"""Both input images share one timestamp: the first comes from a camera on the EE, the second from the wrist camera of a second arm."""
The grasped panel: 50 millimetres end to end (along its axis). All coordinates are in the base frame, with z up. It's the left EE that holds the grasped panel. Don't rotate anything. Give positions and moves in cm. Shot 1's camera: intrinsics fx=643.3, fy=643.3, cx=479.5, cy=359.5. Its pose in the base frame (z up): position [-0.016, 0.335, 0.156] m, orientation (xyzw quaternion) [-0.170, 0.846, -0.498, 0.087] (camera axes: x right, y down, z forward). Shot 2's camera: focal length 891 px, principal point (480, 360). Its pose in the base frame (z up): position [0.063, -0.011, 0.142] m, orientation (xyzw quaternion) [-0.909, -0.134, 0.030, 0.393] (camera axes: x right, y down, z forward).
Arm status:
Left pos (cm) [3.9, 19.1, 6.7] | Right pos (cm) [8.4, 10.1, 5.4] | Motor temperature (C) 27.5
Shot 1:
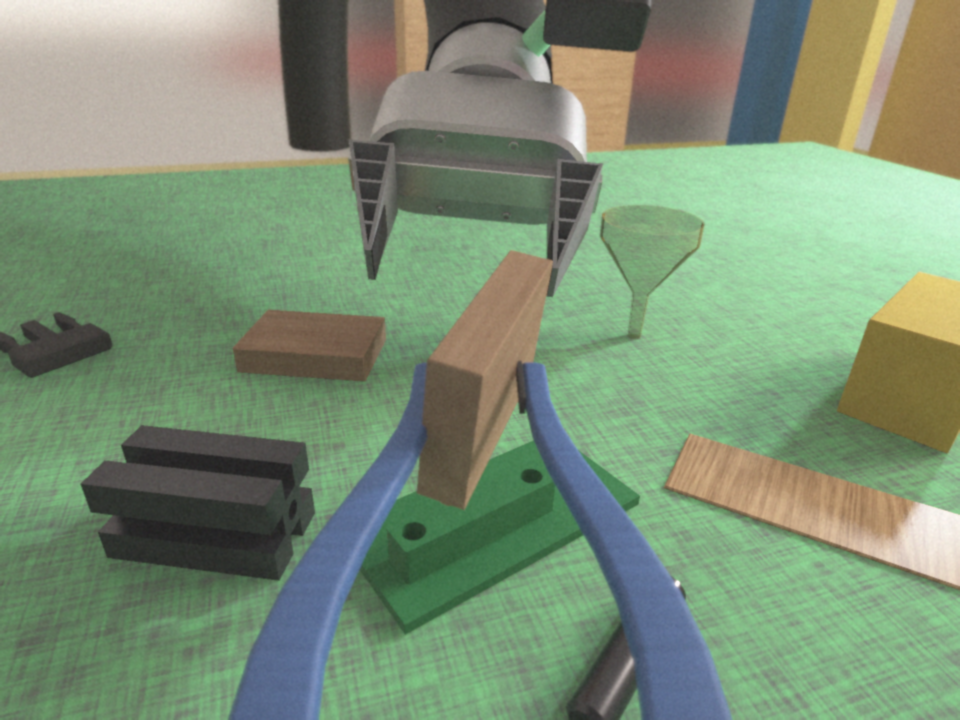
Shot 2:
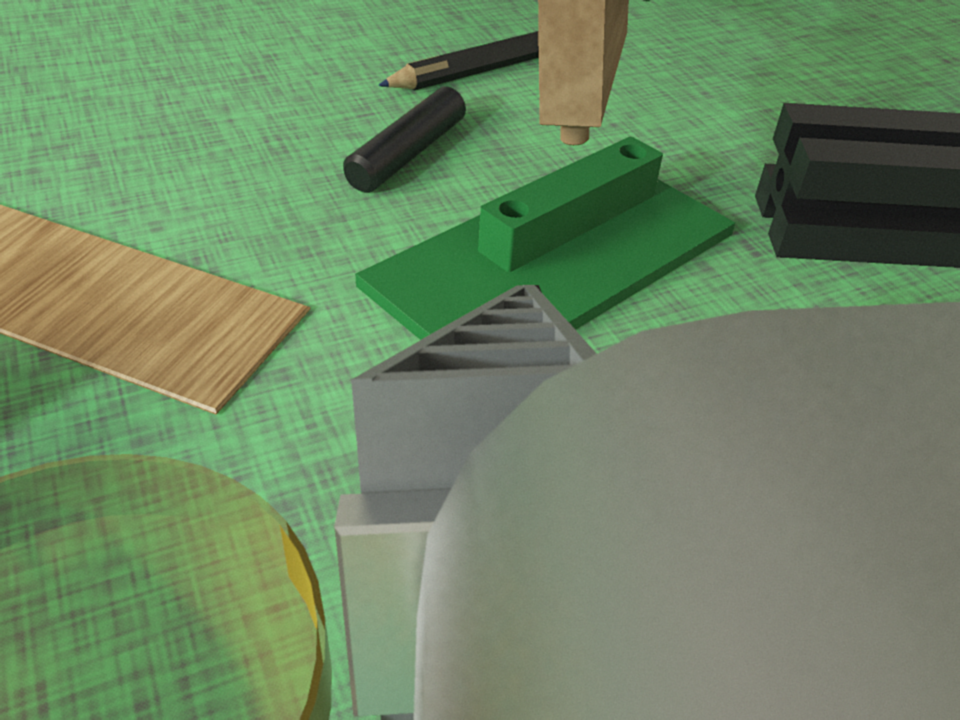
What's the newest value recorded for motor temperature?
27.5 C
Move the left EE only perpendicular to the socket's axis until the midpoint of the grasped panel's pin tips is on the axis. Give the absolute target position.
[3.9, 19.1, 6.7]
